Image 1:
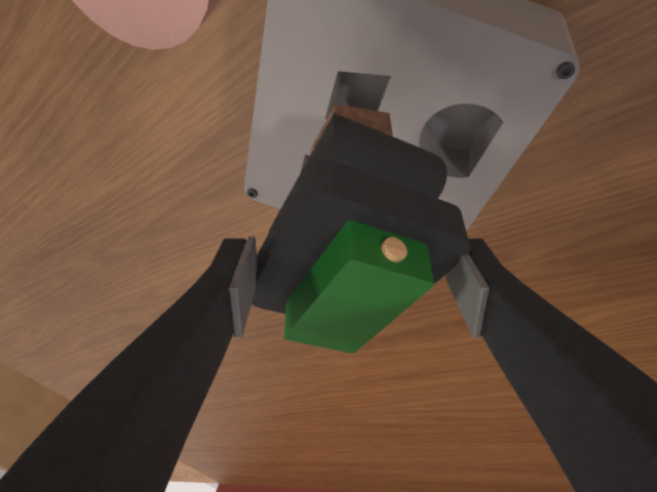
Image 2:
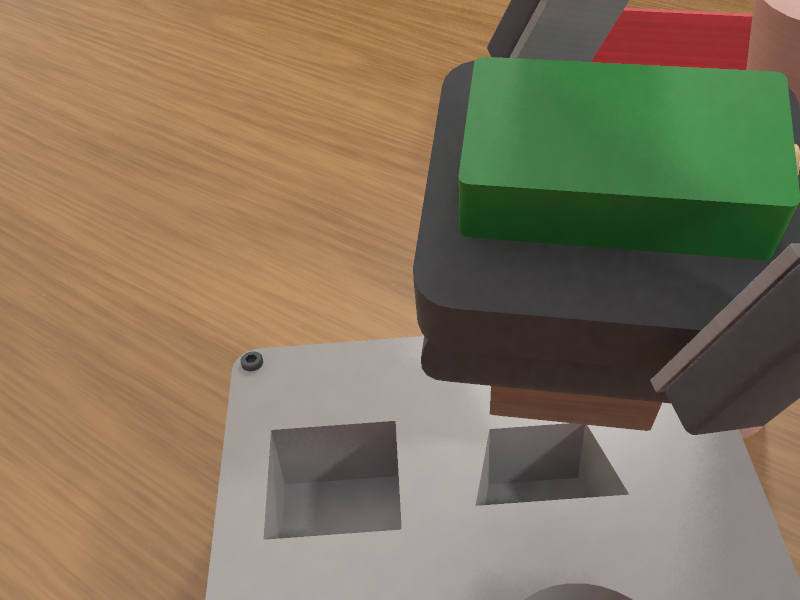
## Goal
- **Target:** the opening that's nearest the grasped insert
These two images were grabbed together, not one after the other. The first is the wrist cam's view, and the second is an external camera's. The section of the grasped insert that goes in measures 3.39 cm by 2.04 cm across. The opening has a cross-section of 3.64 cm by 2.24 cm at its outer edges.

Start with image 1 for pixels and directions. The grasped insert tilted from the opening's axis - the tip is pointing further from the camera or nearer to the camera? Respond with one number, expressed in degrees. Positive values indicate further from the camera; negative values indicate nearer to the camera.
0

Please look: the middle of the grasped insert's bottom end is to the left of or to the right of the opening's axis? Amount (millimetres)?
right, 1.3 mm

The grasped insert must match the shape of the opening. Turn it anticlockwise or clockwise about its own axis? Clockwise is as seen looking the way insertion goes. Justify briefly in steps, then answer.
Across its tip, its midline runs from (323, 126) to (366, 143)
Matched to the opening, that would run from (321, 130) to (368, 139)
So it's rolled about 12° clockwise
So: anticlockwise

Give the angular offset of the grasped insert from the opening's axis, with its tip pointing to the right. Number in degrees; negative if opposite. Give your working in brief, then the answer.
Tip at (345, 134)
50 mm back along its center line: (348, 229)
If it were straight, that would be at (312, 217)
The difference has a component of 38.4 px to the right
At about 3.06 px/mm, that's 38.4 / 3.06 = 12.5 mm
Its tail end leans asin(12.5 / 50) = 14° that way, so its tip points to the left
So: -14

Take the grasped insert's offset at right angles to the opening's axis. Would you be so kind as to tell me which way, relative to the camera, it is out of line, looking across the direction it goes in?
Toward the camera

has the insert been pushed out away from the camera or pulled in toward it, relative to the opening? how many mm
pulled in toward the camera, 3.9 mm

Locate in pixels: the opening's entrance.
(354, 104)

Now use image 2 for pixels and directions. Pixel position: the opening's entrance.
(544, 461)

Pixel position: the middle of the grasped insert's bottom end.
(570, 382)

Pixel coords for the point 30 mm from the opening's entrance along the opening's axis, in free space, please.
(551, 380)

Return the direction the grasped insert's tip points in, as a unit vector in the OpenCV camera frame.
[0.07, 0.52, 0.85]

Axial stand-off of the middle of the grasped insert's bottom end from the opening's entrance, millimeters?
30.7 mm

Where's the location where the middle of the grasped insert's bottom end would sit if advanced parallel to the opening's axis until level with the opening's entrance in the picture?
(561, 465)

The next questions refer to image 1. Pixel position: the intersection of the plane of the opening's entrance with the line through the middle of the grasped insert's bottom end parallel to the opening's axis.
(359, 98)

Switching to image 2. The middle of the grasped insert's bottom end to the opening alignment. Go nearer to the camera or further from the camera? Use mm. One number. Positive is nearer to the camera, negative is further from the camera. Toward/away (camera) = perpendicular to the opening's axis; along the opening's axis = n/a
-0.5
